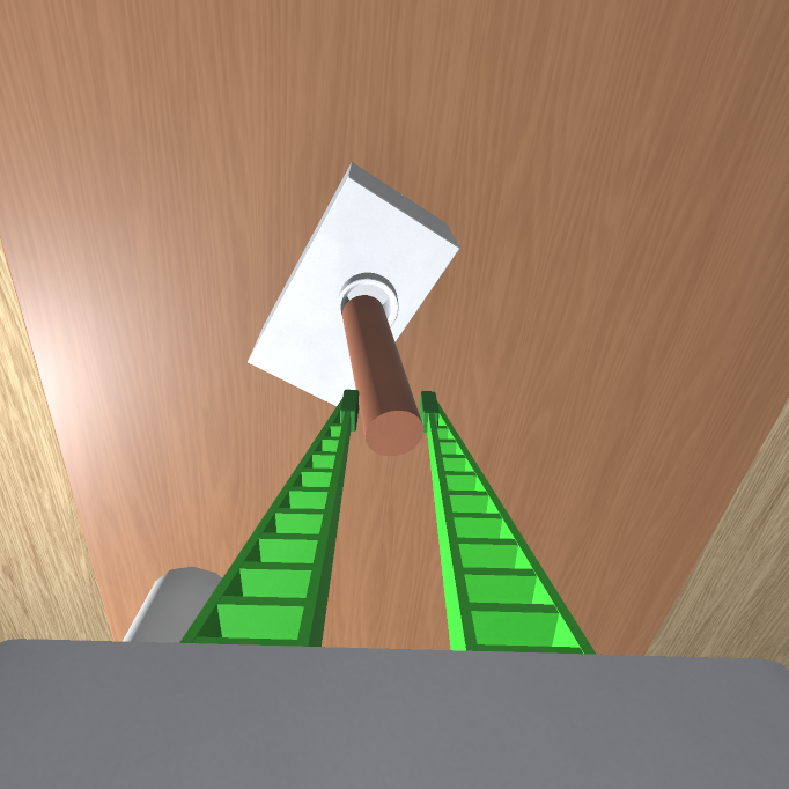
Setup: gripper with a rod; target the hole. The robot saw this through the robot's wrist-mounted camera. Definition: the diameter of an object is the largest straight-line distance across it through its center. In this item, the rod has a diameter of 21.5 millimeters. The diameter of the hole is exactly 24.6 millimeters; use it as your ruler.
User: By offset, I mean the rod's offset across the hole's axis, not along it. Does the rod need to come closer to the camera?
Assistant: Yes.

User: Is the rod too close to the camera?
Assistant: No.

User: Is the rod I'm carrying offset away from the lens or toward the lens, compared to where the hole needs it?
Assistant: It's offset away from the lens.

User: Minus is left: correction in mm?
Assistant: 2.3 mm

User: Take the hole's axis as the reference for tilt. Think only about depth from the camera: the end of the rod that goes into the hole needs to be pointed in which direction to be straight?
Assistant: Away from the camera

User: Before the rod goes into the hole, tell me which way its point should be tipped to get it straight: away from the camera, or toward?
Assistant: Away

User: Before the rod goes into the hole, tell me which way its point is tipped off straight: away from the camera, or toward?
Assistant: Toward

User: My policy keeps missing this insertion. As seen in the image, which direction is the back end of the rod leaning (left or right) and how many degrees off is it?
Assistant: Right, 8 degrees

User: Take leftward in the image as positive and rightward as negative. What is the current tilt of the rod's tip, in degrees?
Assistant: 8°
